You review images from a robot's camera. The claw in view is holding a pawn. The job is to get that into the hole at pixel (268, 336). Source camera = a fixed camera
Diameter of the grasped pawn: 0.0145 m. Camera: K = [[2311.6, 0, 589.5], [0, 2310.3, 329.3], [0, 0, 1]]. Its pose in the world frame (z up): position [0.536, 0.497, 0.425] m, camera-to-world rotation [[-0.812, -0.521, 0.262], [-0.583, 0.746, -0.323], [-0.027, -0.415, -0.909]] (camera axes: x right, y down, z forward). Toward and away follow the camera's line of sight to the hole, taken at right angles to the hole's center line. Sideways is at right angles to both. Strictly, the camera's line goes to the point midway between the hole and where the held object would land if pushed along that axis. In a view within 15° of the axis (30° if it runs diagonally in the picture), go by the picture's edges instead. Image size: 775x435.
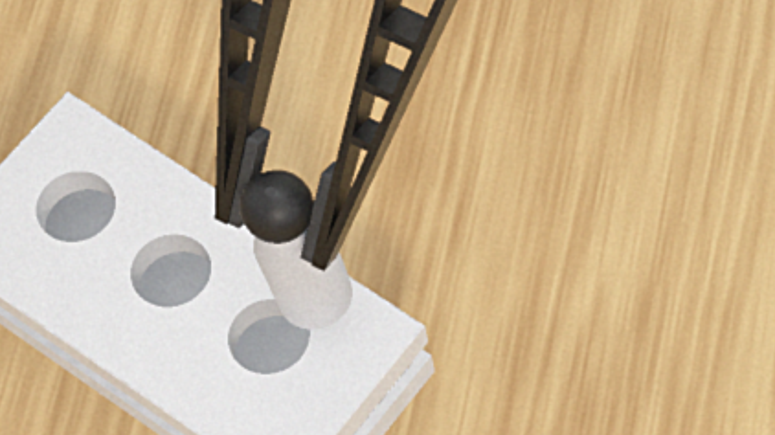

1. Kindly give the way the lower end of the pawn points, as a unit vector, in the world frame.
[0.02, -0.06, -1.00]
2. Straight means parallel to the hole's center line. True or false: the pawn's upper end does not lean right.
true
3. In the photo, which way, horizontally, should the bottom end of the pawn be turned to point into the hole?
Left
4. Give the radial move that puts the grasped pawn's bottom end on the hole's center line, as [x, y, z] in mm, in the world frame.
[3.2, 11.0, 0.0]
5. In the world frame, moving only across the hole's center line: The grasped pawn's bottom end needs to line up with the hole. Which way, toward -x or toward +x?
+x
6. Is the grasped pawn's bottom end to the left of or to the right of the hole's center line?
Right
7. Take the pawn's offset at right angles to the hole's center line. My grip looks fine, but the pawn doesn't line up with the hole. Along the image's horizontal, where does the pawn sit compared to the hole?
To the right of it.
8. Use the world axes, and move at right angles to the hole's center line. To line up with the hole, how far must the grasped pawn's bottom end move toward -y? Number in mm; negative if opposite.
-11.0
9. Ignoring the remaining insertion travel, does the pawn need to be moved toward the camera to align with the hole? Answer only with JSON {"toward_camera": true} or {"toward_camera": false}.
{"toward_camera": true}
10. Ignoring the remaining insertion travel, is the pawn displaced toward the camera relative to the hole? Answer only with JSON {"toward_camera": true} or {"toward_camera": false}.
{"toward_camera": false}
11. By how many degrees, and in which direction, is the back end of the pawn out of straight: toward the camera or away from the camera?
3°, toward the camera
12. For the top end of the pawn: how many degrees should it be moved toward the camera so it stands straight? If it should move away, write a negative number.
-3°
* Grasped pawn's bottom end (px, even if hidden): x=315, y=295
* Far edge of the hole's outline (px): x=257, y=301
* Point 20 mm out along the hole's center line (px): x=252, y=291
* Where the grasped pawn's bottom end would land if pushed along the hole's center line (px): x=317, y=302
